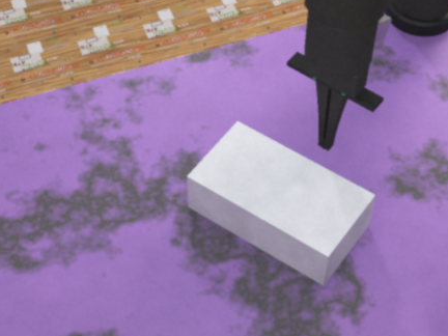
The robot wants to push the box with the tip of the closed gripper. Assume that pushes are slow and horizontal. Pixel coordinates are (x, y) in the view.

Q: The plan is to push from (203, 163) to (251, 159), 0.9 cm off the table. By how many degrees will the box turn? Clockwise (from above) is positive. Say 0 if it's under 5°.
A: 18
